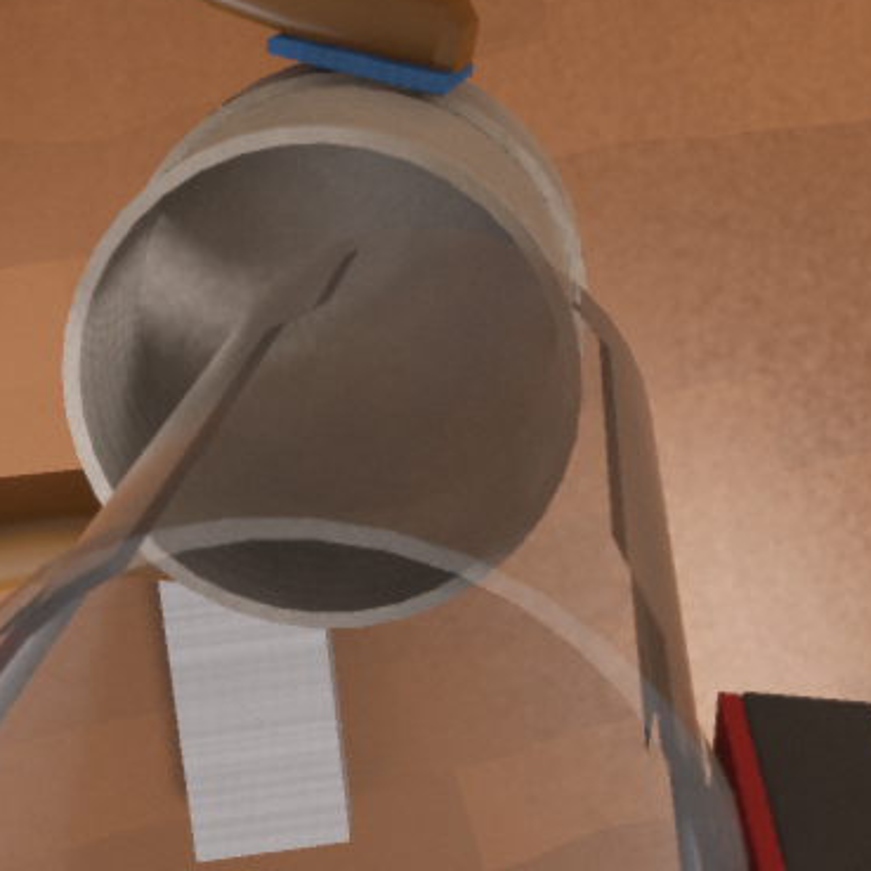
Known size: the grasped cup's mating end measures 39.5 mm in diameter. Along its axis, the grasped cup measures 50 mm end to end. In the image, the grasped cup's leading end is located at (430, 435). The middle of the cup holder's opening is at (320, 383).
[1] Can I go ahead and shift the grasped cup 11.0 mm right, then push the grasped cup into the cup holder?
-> No. That move goes the wrong way. Tilt the grasped cup's back end 6° closer to the camera, pivoting on its leading end. Shift the grasped cup 11.0 mm left. Then guide it straight in.

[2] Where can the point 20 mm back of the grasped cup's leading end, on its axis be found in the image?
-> (396, 569)

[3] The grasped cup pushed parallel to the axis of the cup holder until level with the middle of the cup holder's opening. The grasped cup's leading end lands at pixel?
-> (434, 414)

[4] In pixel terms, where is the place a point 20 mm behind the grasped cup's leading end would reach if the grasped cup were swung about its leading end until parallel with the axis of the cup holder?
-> (412, 548)

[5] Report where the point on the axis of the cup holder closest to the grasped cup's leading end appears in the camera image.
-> (312, 402)
